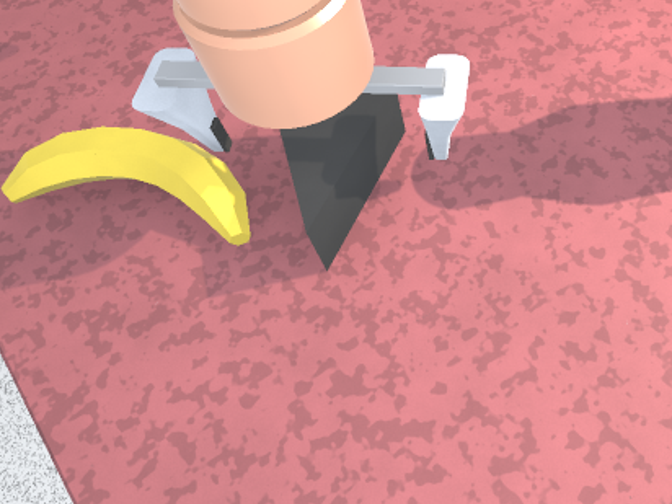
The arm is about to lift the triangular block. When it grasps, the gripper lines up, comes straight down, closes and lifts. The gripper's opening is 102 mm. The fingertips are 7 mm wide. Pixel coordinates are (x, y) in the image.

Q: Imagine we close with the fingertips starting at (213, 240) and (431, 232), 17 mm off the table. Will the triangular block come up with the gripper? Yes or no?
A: Yes
